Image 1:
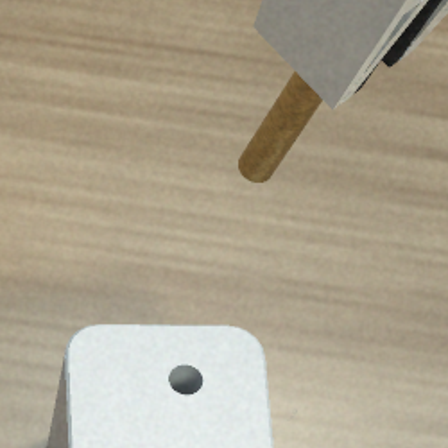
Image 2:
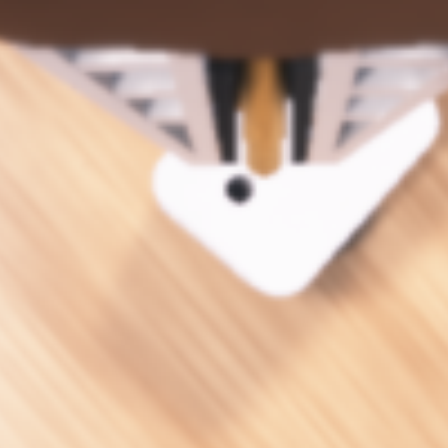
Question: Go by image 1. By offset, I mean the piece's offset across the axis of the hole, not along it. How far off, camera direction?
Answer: 1 mm too close to the camera.

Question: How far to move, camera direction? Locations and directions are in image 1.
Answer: 1 mm away from the camera.

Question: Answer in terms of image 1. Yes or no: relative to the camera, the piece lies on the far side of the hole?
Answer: No

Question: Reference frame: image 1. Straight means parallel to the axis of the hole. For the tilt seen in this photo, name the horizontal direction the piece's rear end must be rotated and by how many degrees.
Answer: Left, 10°

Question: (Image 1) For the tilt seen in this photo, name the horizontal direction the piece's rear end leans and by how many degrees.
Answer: Right, 10°
